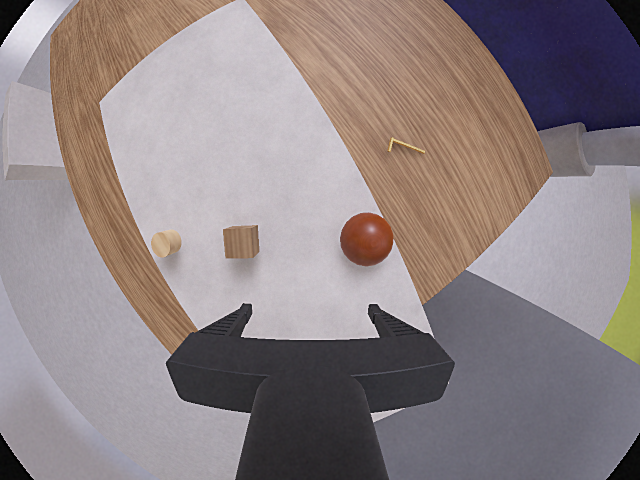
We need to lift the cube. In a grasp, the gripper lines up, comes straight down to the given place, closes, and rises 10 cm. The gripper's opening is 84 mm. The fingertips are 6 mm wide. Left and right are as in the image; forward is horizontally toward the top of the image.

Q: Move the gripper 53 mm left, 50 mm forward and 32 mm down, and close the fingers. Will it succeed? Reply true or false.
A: true
